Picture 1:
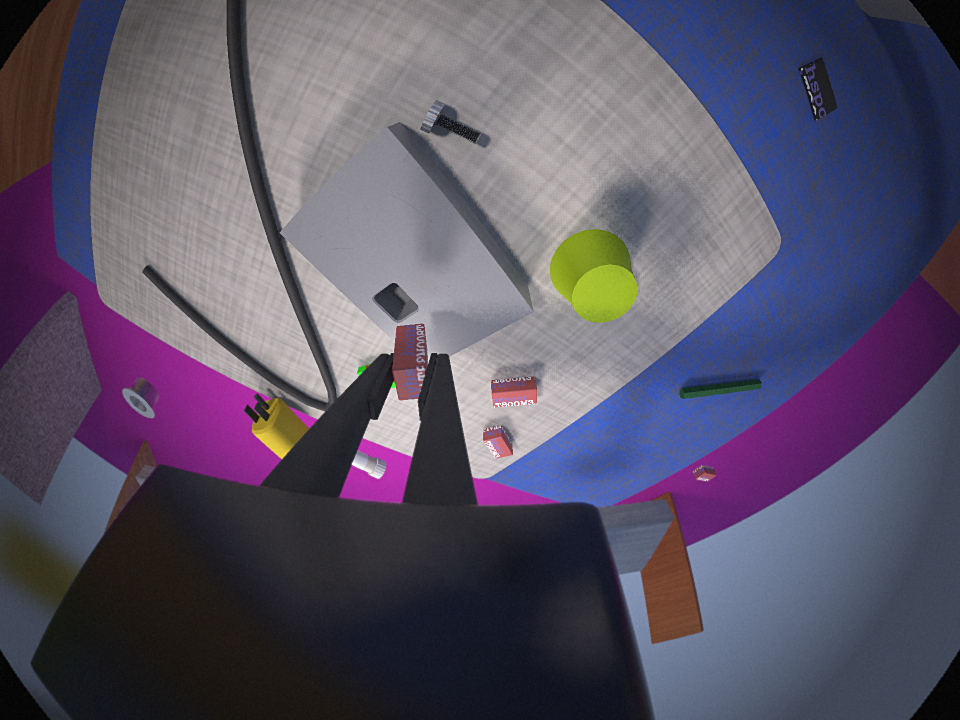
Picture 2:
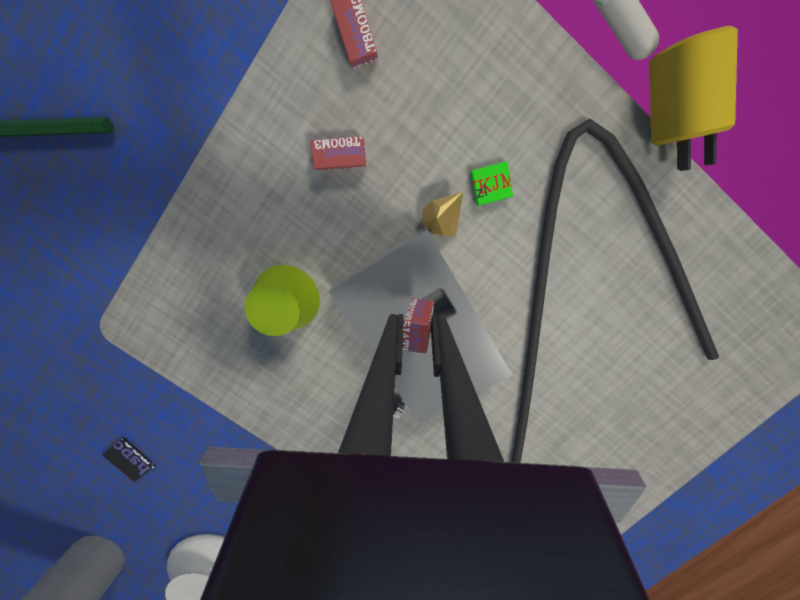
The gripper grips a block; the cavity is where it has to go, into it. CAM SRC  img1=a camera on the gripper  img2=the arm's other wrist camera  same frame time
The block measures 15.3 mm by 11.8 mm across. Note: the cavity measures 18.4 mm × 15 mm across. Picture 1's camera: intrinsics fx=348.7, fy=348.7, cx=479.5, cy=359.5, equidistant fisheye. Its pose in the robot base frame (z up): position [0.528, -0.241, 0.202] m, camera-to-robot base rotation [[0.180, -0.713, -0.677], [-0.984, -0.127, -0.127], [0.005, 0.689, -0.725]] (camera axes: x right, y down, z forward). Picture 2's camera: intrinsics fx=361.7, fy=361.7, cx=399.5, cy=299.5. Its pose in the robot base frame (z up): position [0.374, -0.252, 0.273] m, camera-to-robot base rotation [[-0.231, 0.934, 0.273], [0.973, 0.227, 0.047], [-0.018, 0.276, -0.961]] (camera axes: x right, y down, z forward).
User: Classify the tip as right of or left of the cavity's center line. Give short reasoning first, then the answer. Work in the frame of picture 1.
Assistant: Tip at (412, 339), cavity at (395, 303)
Gap along the axis ≈ 22.8 mm
Pushed straight in, it lands at (419, 308)
Its miss has a component of 23.9 px right
Scale that way ≈ 2.09 px/mm
Offset = 23.9 / 2.09 = 11.4 mm
Answer: Right
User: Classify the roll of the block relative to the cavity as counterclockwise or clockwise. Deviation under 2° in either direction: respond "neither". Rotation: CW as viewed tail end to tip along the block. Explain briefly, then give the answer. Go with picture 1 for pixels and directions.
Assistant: Across its tip, its midline runs from (399, 340) to (424, 338)
Matched to the cavity, that would run from (403, 346) to (421, 332)
So it's rolled about 35° clockwise
Answer: Clockwise
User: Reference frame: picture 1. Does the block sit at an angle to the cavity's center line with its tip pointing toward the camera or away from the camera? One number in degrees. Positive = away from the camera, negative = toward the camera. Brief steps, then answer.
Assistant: Tip at (412, 339)
20 mm back along its center line: (411, 368)
If it were straight, that would be at (405, 372)
The difference has a component of 5.3 px toward the camera
At about 1.81 px/mm, that's 5.3 / 1.81 = 2.9 mm
Its tail end leans asin(2.9 / 20) = 8° that way, so its tip points away from the camera
Answer: 8
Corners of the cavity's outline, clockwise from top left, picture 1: (371, 298), (394, 282), (420, 308), (397, 323)
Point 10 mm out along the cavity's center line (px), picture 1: (391, 315)
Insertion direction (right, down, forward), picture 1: [0.00, -0.69, 0.72]
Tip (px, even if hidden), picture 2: (421, 312)
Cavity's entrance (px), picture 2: (438, 306)
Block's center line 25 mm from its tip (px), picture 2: (416, 333)
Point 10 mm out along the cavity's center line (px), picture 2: (439, 312)
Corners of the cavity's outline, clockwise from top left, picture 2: (419, 300), (441, 287), (456, 313), (435, 325)
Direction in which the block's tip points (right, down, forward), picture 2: [0.16, -0.37, 0.92]
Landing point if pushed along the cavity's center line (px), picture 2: (420, 300)
